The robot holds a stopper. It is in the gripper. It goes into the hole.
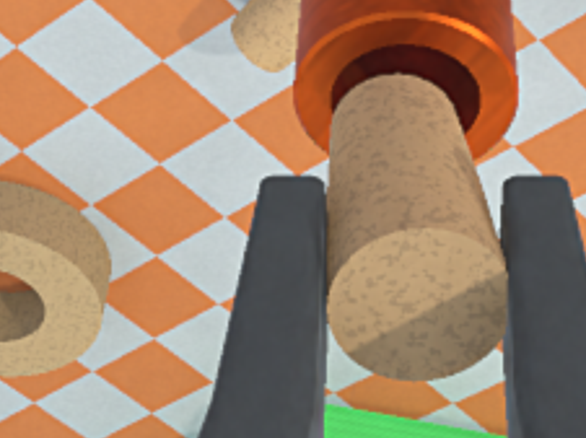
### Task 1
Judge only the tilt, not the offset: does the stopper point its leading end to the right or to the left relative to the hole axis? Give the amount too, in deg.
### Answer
Left, 5°
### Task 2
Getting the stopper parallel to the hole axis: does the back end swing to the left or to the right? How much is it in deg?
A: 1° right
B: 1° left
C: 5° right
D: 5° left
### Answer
D
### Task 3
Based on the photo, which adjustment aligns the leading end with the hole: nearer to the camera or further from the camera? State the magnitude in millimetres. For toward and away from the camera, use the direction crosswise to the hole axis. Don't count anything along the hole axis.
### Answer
0 mm
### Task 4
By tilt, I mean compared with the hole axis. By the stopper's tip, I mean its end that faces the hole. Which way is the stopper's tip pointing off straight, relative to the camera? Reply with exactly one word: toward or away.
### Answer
away
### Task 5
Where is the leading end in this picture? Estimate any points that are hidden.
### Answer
[394, 130]
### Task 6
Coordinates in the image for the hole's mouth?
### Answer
[405, 101]
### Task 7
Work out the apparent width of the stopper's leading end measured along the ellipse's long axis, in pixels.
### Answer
127 px
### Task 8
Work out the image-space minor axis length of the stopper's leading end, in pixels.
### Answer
109 px
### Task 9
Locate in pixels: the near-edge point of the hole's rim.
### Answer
[405, 44]
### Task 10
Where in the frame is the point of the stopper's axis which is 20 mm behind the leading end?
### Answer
[415, 276]
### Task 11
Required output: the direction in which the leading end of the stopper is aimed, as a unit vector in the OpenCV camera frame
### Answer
[-0.04, -0.43, 0.90]
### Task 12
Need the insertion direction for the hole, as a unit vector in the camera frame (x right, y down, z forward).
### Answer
[0.04, -0.63, 0.78]
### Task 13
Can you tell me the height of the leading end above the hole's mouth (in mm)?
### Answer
3 mm
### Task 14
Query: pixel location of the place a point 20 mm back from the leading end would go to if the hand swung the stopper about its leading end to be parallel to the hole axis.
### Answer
[392, 326]
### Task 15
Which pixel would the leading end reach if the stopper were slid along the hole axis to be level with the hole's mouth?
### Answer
[394, 104]
